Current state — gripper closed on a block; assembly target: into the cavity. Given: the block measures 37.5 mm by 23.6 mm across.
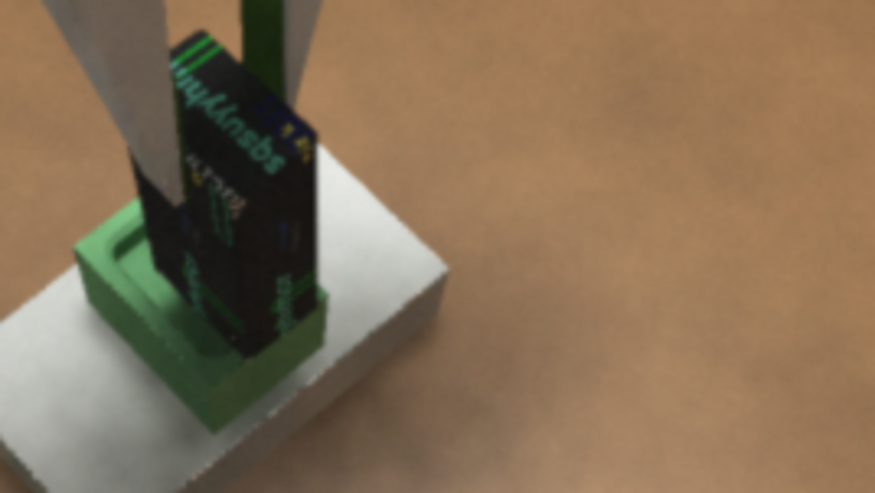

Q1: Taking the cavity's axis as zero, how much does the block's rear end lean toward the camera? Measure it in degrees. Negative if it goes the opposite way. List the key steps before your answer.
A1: If it were straight, the block would be seen about 32° from end-on
It's seen about 36° from end-on
Its rear end leans 36 - 32 = 4° away from the camera, so its lower end points toward the camera
Answer: -4
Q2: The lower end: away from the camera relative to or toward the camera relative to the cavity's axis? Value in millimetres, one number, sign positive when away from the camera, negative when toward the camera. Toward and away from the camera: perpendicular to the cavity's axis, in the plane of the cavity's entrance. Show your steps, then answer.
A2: Lower end at [235, 285], cavity at [200, 269]
Gap along the axis ≈ 8.2 mm
Pushed straight in, it lands at [235, 302]
Its miss has a component of 35.9 px toward the camera
Scale that way ≈ 3.54 px/mm
Offset = 35.9 / 3.54 = 10.1 mm
Answer: -10.1
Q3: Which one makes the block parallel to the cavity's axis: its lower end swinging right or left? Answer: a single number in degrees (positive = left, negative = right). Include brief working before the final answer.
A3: Lower end at [235, 285]
50 mm back along its center line: [218, 138]
If it were straight, that would be at [229, 151]
The difference has a component of 10.3 px left
At about 4.86 px/mm, that's 10.3 / 4.86 = 2.1 mm
Its rear end leans asin(2.1 / 50) = 2° that way, so its lower end points right
Answer: 2
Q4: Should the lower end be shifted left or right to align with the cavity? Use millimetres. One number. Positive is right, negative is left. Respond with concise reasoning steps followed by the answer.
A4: Lower end at [235, 285], cavity at [200, 269]
Gap along the axis ≈ 8.2 mm
Pushed straight in, it lands at [235, 302]
Its miss has a component of 33.6 px right
Scale that way ≈ 3.96 px/mm
Offset = 33.6 / 3.96 = 8.5 mm
Answer: -8.5
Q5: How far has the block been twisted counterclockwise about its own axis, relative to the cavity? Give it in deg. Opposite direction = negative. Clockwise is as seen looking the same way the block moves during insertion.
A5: -1
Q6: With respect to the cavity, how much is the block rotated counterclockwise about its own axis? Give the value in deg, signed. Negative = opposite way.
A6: -1
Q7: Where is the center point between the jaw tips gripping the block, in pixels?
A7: [217, 148]
